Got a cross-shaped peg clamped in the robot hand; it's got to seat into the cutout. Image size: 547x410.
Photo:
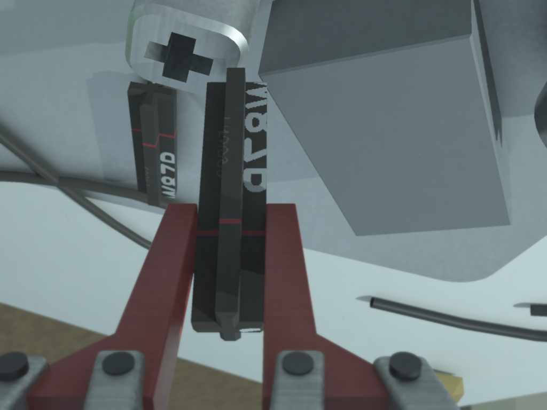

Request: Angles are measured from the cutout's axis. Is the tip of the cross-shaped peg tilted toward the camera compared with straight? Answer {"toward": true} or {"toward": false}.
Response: {"toward": false}

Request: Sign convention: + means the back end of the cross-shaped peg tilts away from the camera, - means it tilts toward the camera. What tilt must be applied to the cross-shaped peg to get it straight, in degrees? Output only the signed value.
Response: +2

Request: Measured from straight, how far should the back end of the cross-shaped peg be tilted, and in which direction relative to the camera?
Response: 2°, away from the camera

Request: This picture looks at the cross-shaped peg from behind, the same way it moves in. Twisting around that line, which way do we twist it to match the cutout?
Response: Clockwise.

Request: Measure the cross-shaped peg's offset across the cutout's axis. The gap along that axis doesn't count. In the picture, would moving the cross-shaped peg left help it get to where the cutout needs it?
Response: Yes

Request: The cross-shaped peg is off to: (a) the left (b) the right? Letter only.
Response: b

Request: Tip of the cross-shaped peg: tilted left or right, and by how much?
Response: Left by 8°

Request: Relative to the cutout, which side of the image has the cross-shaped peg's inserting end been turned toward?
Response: Left

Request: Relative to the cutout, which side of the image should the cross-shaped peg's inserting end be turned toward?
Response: Right
